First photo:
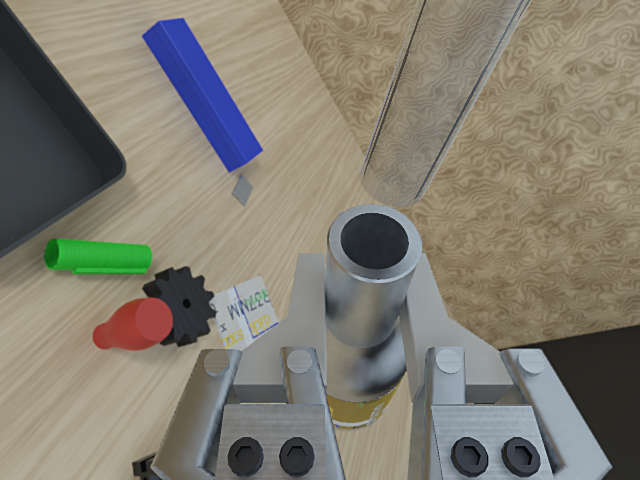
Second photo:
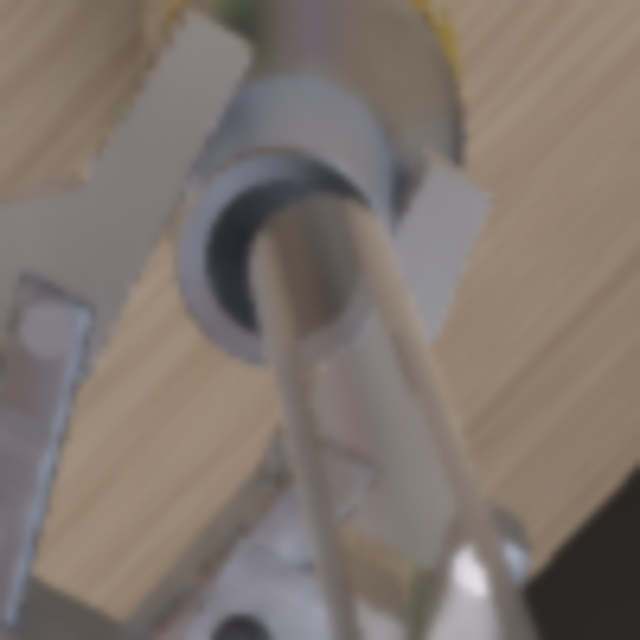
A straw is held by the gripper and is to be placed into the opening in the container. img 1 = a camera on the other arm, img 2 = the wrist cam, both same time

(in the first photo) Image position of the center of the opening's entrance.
(374, 239)

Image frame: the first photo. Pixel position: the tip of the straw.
(392, 180)

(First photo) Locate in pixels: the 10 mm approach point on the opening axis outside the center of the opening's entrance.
(381, 204)

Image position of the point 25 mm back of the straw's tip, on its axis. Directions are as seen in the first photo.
(455, 37)

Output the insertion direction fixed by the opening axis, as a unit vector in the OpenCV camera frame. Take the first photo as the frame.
[0.00, 0.58, 0.82]

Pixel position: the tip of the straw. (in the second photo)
(322, 269)

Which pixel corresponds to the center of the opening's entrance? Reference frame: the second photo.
(282, 261)

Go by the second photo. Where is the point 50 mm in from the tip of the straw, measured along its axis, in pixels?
(402, 538)

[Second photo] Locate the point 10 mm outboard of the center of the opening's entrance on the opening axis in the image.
(278, 292)

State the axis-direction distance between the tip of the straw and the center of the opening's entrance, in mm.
12 mm

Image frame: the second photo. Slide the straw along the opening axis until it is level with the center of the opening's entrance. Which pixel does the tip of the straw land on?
(325, 233)

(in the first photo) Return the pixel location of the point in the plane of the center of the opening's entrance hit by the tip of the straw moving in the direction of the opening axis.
(383, 224)

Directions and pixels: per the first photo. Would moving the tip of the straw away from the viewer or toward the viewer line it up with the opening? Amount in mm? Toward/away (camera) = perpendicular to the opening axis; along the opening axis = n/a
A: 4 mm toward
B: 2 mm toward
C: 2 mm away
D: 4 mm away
A

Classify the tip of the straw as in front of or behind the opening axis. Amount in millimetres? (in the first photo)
behind, 4 mm

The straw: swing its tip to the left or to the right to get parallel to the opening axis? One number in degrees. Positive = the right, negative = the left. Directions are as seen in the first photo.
8

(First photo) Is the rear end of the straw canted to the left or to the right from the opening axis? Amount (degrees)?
right, 8°

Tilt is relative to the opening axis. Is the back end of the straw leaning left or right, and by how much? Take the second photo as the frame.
Right, 7°

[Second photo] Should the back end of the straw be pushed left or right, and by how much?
Left, 7°
